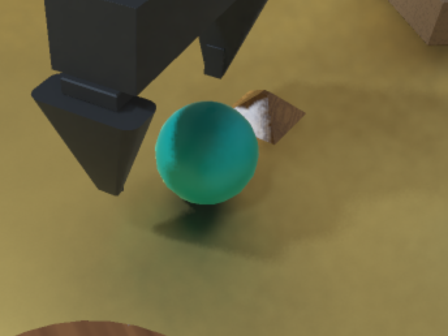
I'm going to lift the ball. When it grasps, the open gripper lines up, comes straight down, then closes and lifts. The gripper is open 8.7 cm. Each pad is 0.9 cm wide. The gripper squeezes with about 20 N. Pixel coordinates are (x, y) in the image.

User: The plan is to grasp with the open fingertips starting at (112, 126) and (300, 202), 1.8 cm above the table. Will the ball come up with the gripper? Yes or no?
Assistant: Yes
